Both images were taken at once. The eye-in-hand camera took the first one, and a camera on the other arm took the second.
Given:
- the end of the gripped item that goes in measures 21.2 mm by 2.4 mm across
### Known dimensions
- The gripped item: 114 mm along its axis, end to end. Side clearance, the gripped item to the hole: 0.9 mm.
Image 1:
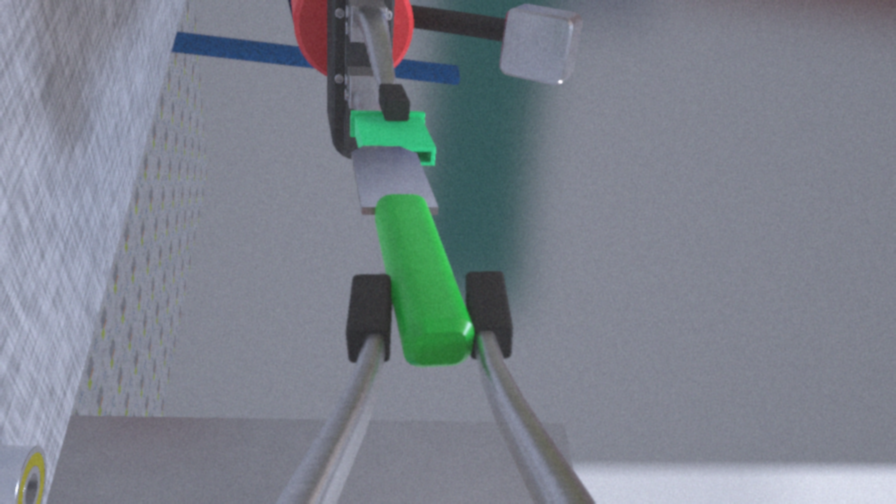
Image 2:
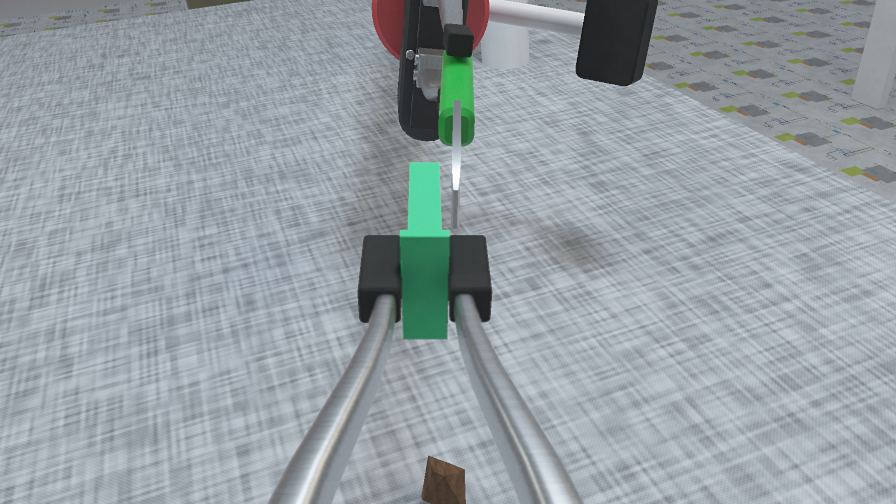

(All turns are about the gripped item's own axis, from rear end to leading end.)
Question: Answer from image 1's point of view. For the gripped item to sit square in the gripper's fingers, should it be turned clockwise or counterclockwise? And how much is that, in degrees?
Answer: 5° counterclockwise
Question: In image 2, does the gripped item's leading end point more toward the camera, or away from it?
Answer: toward
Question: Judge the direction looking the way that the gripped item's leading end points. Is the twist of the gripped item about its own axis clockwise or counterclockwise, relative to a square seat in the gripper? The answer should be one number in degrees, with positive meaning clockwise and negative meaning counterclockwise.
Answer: 5
